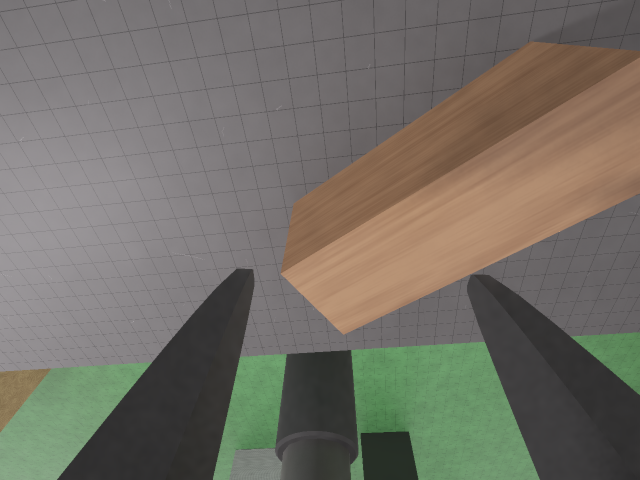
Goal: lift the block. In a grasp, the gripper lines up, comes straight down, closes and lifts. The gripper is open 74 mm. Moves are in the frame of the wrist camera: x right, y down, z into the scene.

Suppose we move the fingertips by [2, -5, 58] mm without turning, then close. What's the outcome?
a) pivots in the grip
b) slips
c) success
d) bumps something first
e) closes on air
d
